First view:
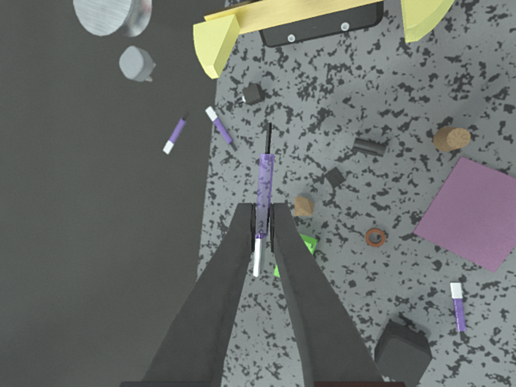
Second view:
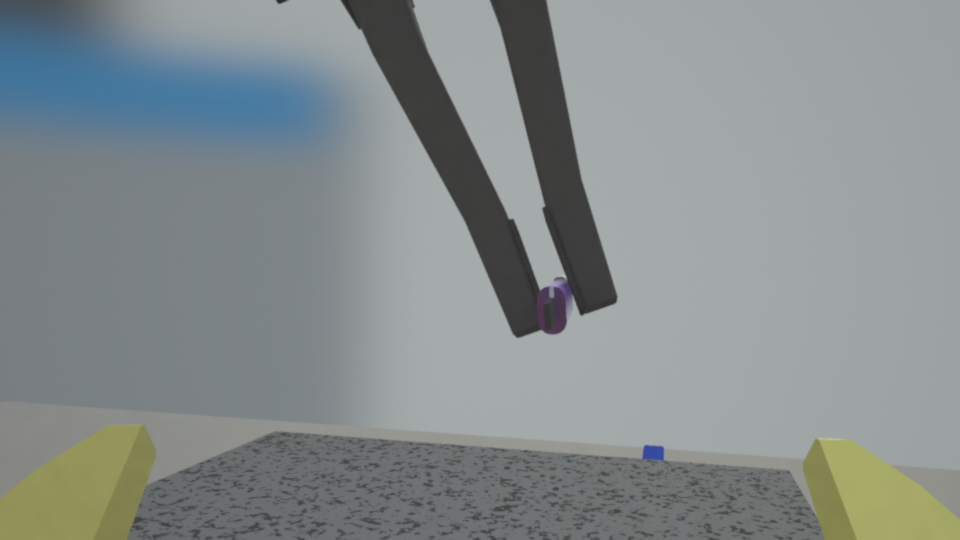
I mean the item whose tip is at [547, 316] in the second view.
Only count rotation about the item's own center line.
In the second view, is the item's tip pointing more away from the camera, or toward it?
Toward

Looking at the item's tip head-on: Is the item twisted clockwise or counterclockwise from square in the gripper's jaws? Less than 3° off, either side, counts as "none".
Clockwise

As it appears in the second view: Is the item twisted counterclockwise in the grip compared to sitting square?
No

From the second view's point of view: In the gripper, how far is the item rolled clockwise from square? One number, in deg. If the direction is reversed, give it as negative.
16

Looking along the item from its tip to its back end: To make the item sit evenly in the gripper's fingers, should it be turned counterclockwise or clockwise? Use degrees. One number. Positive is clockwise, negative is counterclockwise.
-16
